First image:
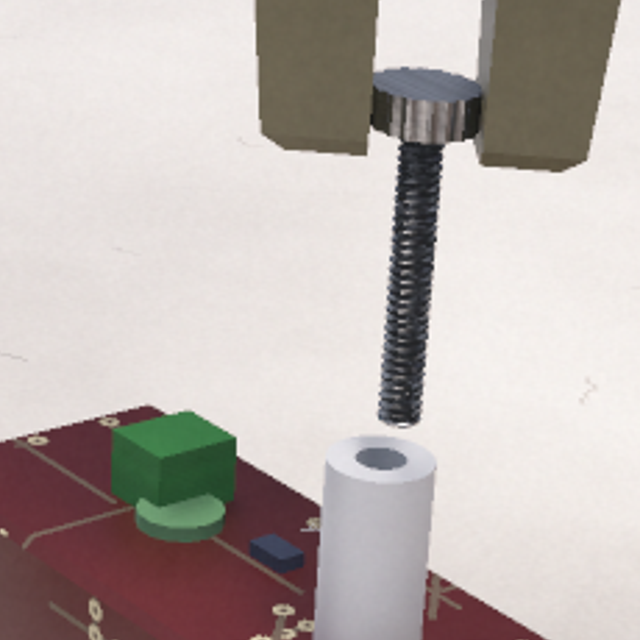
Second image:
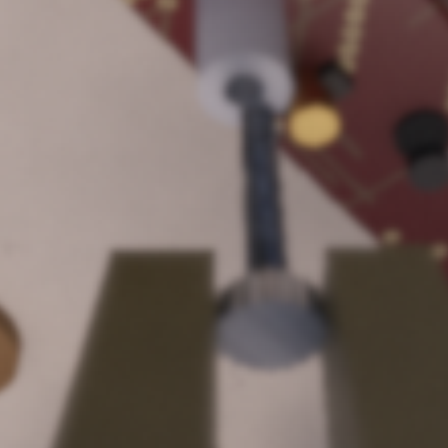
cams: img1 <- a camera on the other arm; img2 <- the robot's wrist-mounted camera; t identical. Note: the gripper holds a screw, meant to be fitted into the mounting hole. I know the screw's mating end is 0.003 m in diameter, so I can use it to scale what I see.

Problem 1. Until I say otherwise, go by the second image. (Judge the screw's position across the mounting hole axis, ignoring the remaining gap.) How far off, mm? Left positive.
-1.0 mm
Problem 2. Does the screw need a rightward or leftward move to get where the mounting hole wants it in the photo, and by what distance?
Leftward, 1.0 mm
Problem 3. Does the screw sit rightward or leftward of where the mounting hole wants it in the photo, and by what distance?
Rightward, 1.0 mm
